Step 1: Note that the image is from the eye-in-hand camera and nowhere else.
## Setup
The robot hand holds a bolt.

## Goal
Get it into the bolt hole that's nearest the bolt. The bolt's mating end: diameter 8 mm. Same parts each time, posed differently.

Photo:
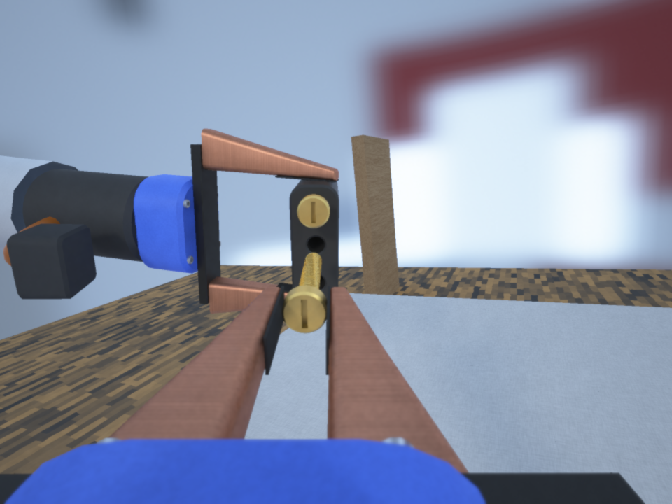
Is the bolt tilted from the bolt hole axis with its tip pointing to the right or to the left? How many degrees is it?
0°

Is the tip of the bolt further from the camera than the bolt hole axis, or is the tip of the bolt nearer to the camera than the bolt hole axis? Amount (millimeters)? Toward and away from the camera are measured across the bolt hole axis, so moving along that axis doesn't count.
0.0 mm

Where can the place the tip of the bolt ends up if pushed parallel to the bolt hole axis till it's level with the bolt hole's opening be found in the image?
[316, 245]

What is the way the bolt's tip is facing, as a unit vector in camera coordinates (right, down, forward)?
[-0.01, -0.29, 0.96]

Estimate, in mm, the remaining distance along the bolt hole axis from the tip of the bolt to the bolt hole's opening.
25.2 mm

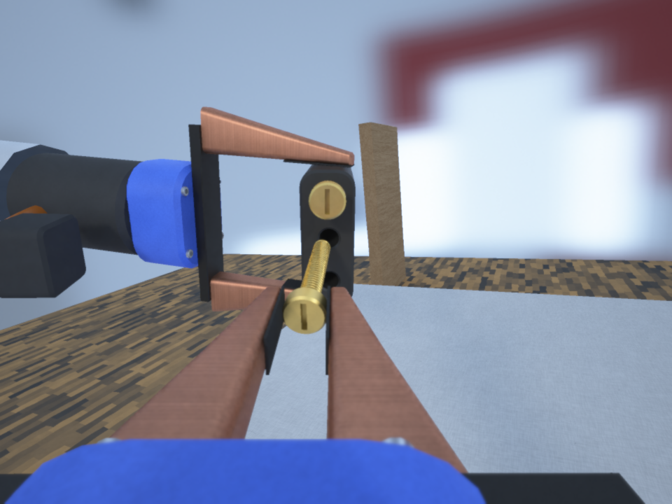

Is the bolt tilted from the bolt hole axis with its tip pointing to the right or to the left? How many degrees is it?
right, 3°

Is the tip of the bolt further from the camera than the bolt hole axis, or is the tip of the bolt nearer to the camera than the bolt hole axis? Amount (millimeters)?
further, 2.7 mm

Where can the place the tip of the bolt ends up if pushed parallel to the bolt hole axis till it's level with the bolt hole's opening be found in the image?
[322, 243]

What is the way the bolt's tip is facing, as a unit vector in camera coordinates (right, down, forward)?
[0.07, -0.42, 0.90]

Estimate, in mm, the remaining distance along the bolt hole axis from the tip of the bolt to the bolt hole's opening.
5.7 mm
